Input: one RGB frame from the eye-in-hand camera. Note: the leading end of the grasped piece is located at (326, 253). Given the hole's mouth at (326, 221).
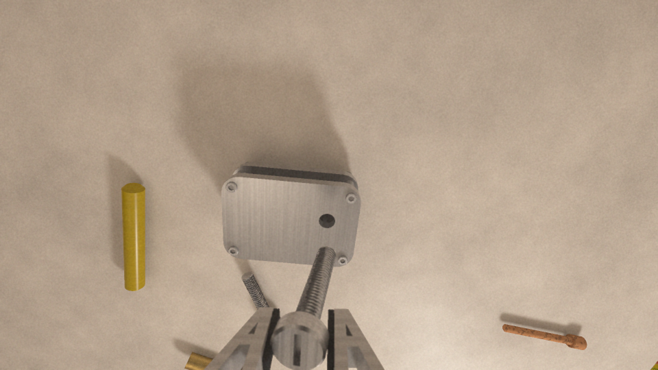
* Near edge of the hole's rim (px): (327, 213)
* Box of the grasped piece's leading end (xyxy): [317, 245, 336, 262]
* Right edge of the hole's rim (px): (335, 221)
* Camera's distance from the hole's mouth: 16.1 cm
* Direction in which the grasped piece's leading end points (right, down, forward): [0.15, -0.29, 0.94]
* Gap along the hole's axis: 33.2 mm
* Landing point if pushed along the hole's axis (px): (328, 215)
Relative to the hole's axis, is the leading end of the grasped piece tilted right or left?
Right
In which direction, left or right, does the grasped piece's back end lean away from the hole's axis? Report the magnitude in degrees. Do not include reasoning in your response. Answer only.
8 degrees left
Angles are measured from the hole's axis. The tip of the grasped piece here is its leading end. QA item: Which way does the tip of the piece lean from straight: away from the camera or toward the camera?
The tip leans 5° away from the camera.
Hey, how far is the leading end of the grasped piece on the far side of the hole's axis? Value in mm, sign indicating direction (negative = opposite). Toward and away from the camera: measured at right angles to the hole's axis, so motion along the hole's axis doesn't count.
-3.1
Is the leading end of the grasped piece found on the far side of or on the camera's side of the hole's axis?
Camera's side
